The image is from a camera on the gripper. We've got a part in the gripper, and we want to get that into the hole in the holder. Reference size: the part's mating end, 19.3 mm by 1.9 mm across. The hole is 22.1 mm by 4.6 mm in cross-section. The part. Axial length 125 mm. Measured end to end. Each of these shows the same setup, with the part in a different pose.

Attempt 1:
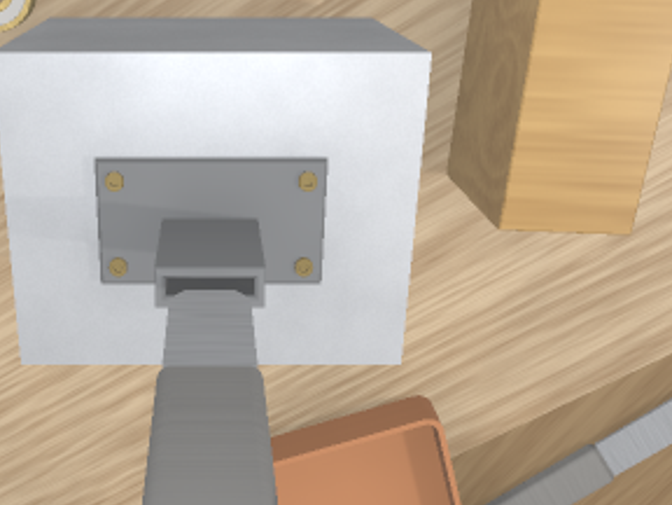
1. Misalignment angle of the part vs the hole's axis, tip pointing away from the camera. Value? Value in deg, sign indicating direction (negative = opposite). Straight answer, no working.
0.0
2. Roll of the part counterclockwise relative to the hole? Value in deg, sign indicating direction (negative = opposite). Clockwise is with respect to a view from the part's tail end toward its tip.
0.0
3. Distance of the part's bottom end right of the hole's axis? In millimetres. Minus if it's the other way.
0.0
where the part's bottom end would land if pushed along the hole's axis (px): (209, 288)

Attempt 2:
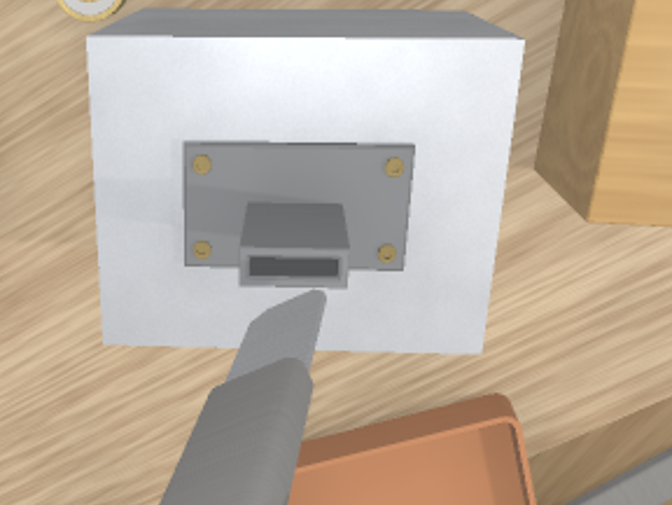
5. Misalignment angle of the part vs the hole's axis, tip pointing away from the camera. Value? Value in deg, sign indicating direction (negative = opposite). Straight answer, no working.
0.6
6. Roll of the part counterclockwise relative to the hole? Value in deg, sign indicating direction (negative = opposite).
26.7
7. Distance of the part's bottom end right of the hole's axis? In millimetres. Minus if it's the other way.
-0.4
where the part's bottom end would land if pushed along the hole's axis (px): (291, 289)

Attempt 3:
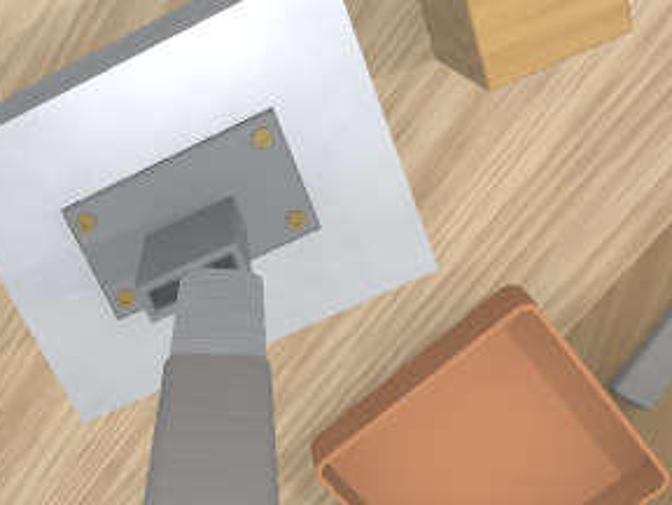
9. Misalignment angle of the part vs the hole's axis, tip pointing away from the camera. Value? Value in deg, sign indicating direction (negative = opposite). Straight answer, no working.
-2.8
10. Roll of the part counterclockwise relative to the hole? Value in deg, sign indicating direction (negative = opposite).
-24.8
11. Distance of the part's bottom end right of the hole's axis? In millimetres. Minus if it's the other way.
7.0
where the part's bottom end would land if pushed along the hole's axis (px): (222, 269)

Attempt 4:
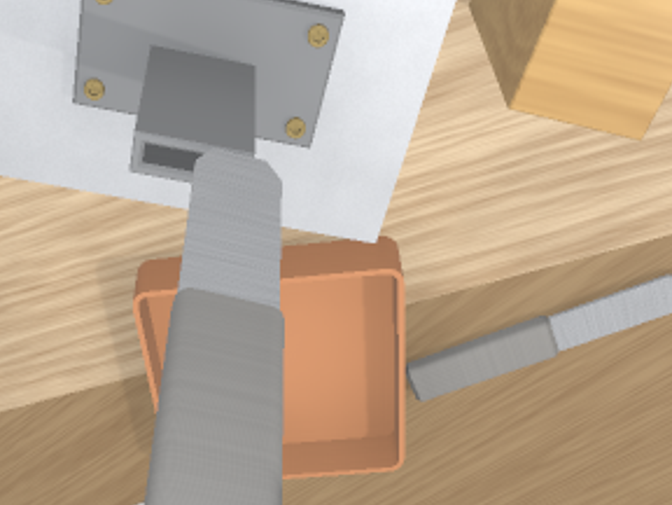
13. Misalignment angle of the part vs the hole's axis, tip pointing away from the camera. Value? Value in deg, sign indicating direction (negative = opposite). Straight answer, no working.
-1.8
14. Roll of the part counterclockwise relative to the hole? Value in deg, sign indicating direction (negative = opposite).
-3.1
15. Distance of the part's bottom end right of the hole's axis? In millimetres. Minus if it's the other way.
10.7
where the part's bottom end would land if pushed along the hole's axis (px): (239, 154)

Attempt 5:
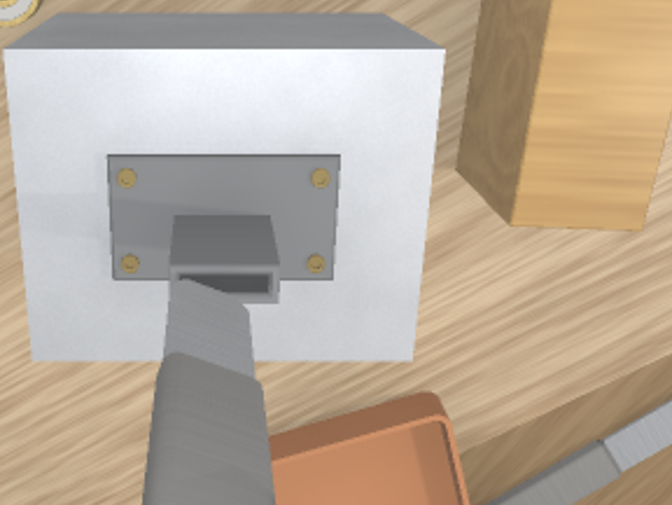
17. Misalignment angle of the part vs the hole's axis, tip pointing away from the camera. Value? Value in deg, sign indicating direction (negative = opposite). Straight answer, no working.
0.0
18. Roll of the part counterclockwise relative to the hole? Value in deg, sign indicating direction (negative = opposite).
-20.6
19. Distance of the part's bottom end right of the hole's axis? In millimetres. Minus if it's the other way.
-3.6
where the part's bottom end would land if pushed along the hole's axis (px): (209, 285)

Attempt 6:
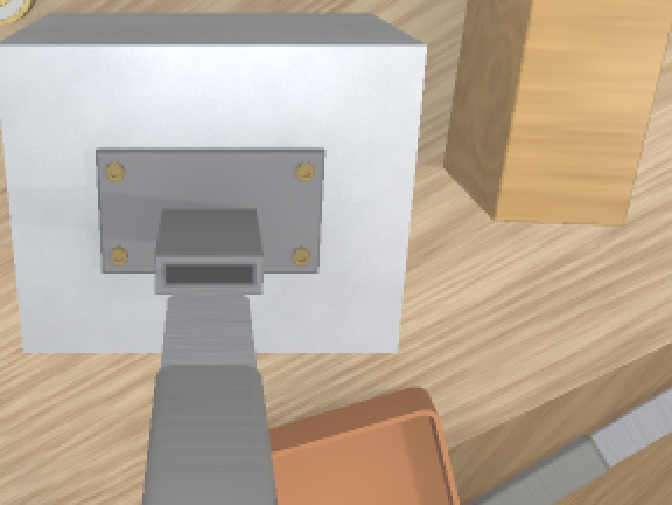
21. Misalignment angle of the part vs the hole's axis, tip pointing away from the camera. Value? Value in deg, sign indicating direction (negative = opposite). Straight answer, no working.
0.0
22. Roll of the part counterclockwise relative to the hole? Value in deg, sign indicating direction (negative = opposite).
0.0
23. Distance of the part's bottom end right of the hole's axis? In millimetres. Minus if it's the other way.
-0.2
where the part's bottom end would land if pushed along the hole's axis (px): (208, 279)

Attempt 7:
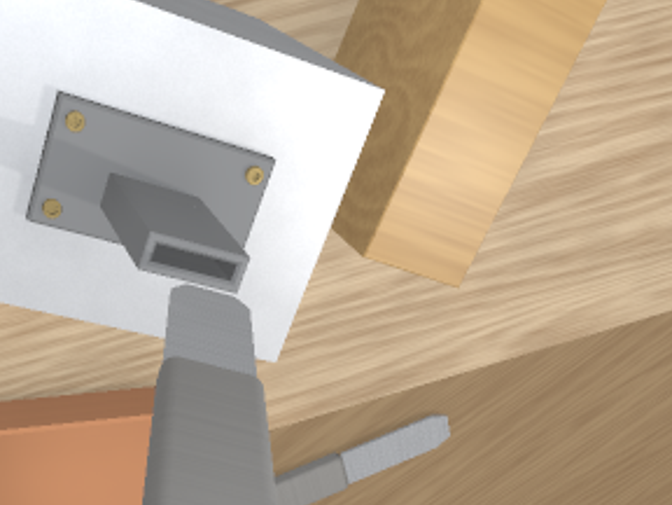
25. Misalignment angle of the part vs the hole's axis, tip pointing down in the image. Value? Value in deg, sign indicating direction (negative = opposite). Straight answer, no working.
5.4
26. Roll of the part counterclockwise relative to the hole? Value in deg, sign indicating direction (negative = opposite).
4.0
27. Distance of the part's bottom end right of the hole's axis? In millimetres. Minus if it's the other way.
1.3
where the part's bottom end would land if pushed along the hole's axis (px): (200, 278)
